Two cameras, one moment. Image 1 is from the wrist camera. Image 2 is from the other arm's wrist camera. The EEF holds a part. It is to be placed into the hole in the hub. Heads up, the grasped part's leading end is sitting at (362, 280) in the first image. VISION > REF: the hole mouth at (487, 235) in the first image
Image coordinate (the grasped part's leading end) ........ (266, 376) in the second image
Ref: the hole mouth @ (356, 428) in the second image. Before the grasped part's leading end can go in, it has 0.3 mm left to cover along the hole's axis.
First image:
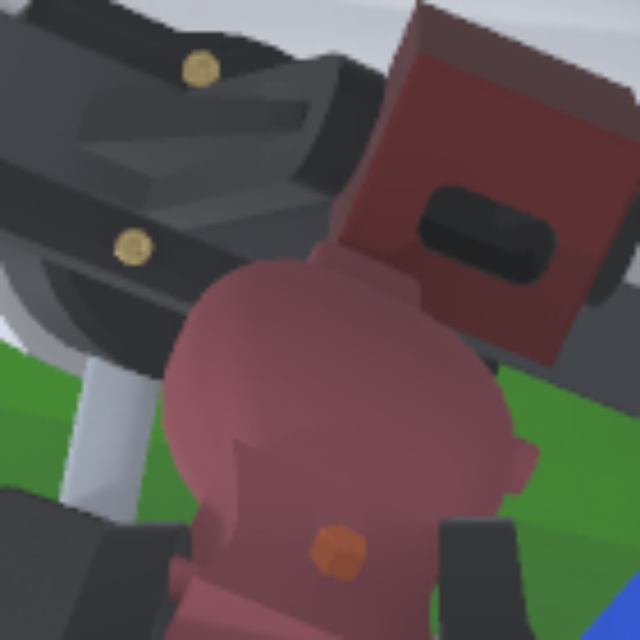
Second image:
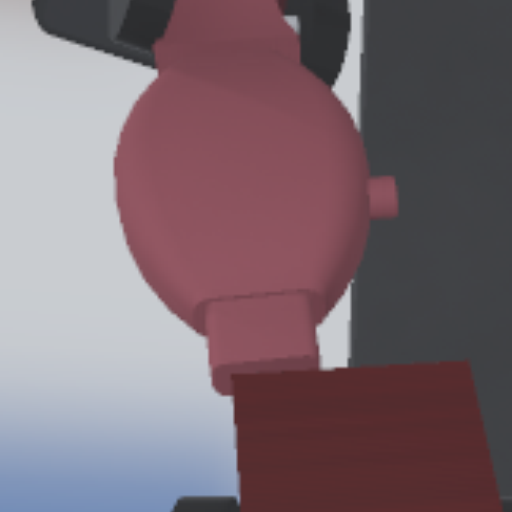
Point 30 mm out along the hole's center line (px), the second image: (330, 244)
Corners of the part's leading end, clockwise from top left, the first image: (321, 235), (423, 282), (401, 324), (301, 279)
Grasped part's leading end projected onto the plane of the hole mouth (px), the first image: (362, 279)
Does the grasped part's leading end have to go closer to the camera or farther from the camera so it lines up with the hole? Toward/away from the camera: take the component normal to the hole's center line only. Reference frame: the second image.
Farther
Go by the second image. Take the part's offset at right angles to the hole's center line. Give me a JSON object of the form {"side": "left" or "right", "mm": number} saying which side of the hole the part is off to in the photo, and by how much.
{"side": "left", "mm": 8.5}
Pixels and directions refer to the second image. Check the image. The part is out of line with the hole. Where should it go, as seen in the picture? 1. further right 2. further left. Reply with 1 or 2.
1
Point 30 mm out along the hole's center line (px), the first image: (499, 357)
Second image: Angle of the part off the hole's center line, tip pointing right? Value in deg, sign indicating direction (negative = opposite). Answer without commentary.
1
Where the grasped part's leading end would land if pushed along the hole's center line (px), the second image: (267, 378)
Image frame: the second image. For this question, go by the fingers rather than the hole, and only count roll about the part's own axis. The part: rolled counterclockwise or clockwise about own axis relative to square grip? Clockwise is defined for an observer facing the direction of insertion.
Clockwise
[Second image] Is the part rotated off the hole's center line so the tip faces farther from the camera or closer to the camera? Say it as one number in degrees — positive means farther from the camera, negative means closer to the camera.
1
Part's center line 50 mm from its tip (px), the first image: (323, 530)
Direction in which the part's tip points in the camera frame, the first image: [0.04, -0.44, 0.90]
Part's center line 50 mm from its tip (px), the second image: (231, 79)
